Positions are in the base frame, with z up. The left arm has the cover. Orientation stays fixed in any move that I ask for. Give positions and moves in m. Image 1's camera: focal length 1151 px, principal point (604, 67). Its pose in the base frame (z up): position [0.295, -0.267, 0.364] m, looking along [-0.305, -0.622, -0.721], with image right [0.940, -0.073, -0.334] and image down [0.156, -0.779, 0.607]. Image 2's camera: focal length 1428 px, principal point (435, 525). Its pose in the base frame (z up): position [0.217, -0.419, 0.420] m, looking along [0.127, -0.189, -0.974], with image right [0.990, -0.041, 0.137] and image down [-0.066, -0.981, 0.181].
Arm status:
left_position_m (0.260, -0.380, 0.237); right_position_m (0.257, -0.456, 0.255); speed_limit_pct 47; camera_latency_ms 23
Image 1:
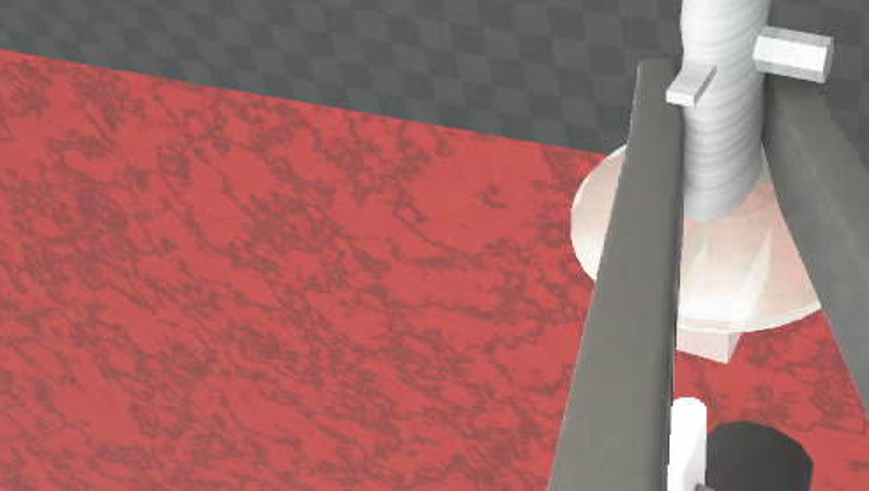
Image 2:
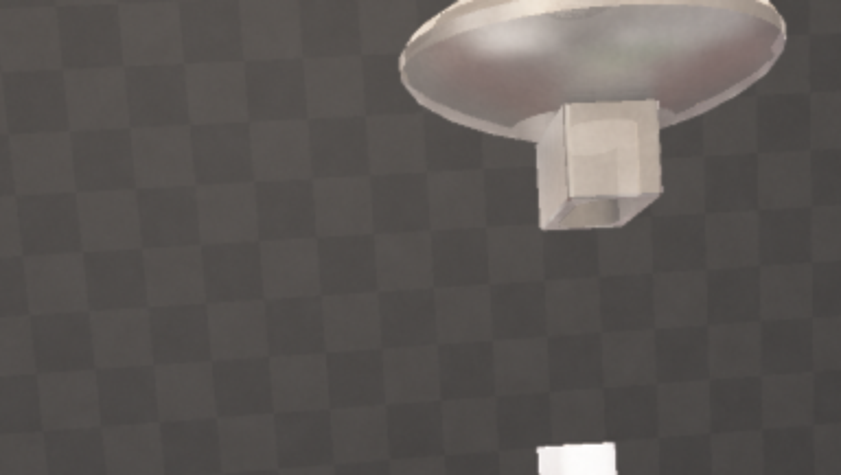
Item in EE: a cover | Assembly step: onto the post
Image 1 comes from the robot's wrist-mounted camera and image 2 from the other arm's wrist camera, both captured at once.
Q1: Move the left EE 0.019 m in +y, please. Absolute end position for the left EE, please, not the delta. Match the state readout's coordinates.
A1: (0.260, -0.361, 0.237)
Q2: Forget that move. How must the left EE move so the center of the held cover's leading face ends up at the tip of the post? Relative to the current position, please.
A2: (-0.005, -0.027, 0.008)
